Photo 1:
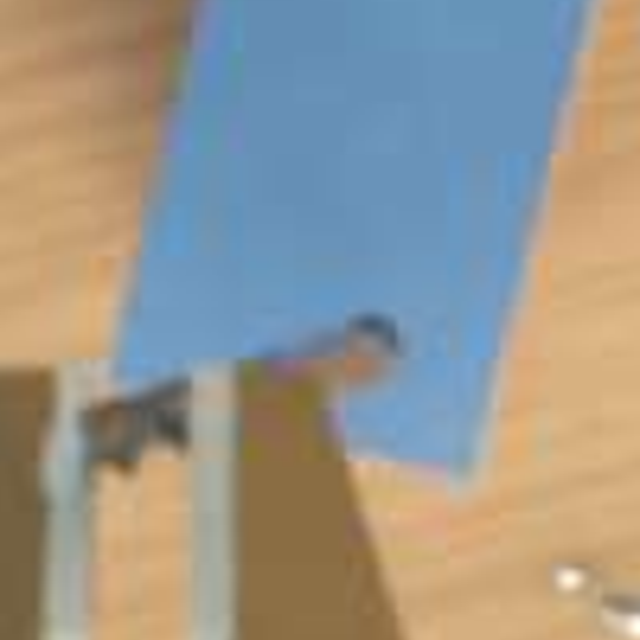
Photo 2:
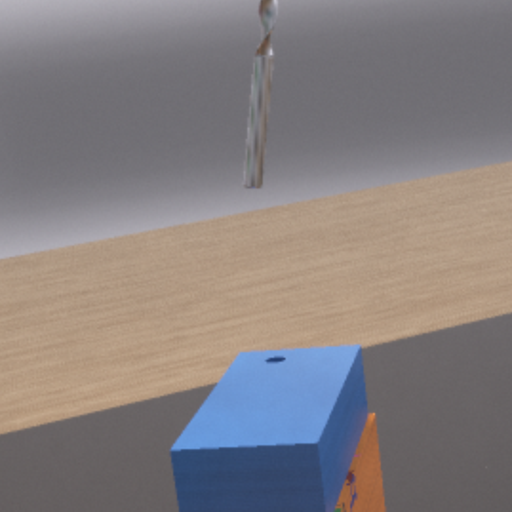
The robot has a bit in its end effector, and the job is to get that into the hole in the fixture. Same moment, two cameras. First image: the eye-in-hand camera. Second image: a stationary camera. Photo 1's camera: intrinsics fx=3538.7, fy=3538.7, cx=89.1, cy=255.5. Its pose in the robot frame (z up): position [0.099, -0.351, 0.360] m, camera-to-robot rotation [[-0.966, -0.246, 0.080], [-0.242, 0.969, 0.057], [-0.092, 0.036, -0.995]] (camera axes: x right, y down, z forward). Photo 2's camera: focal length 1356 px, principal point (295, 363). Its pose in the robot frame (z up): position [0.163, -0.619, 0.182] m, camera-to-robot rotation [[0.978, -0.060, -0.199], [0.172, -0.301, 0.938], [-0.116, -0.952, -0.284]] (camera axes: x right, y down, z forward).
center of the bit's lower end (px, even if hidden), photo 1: (365, 356)
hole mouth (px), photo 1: (368, 346)
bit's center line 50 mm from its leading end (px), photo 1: (136, 432)
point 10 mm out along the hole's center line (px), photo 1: (367, 355)
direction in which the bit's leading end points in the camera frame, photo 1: [0.30, -0.05, 0.95]
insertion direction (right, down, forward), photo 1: [0.09, -0.04, 1.00]
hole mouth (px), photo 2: (275, 359)
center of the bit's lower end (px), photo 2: (252, 187)
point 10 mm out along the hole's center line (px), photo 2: (269, 316)
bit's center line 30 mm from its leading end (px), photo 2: (265, 44)
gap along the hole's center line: 39 mm
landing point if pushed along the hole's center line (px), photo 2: (274, 362)
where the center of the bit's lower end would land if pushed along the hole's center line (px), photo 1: (372, 322)
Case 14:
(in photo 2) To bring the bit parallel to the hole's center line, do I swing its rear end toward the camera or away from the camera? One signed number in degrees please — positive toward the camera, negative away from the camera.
1
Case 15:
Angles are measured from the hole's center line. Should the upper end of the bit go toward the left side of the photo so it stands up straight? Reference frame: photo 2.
Yes
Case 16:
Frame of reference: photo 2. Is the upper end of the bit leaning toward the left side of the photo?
No
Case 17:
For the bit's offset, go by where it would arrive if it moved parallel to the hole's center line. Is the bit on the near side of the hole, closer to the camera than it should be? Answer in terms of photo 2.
Yes
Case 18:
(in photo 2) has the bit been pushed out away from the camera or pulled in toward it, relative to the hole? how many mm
pulled in toward the camera, 2 mm
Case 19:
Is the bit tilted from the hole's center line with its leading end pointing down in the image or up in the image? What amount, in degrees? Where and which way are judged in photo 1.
up, 1 deg
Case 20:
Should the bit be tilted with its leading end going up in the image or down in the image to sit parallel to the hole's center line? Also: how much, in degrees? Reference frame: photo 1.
down, 1 deg
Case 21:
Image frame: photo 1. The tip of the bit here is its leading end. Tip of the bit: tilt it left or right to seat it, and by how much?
Left by 12°
